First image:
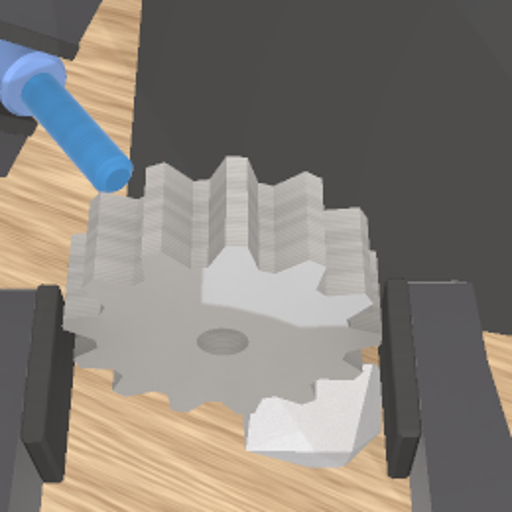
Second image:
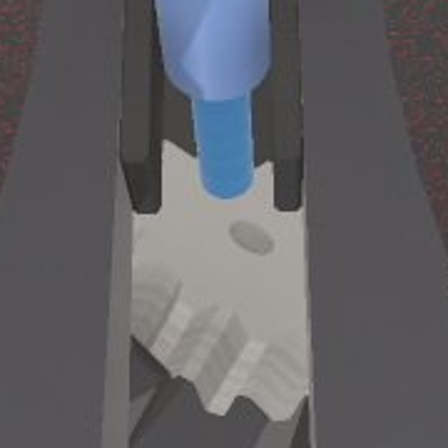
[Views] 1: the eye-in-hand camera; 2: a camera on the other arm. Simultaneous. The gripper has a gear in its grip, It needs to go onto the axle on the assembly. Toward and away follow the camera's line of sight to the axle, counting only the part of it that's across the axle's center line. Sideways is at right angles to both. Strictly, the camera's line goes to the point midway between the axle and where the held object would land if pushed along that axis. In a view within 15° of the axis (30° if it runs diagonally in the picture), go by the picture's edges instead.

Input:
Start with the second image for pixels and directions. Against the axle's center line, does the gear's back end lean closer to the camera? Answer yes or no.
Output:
Yes

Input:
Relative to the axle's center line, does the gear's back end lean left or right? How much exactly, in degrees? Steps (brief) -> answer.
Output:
Leading end at (251, 237)
10 mm back along its center line: (216, 298)
If it were straight, that would be at (253, 277)
The difference has a component of 38.8 px left
At about 8.36 px/mm, that's 38.8 / 8.36 = 4.6 mm
Its back end leans asin(4.6 / 10) = 27° that way, so its leading end points right
Answer: 27 degrees left

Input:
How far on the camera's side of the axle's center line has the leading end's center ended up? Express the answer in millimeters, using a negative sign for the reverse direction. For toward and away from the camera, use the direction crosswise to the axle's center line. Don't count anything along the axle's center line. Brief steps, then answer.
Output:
The second image: leading end at (251, 237), axle at (227, 181)
The first image: leading end at (223, 259), axle at (117, 180)
Let g be the gap along the axis, d the offset away from the second image's camera, and s the offset to the right in the second image
s ≈ 2.2 mm
In the second image it looks 6.6 mm out along the axis: 0.52 g - 0.85 d + 0.01 s = 6.6
In the first image it looks 14.5 mm out along the axis: 0.76 g + 0.61 d - 0.24 s = 14.5
Solving: g = 17.4 mm, d = 2.9 mm
Answer: -2.9
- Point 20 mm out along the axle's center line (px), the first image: (209, 284)
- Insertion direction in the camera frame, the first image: [-0.57, -0.68, 0.45]
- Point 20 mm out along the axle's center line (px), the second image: (234, 271)
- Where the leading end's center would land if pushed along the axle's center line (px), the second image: (246, 155)
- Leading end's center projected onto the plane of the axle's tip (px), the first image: (143, 171)

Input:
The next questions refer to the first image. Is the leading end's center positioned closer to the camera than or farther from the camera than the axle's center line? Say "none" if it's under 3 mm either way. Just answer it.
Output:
none

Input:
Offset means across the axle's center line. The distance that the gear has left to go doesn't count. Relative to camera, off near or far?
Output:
Far
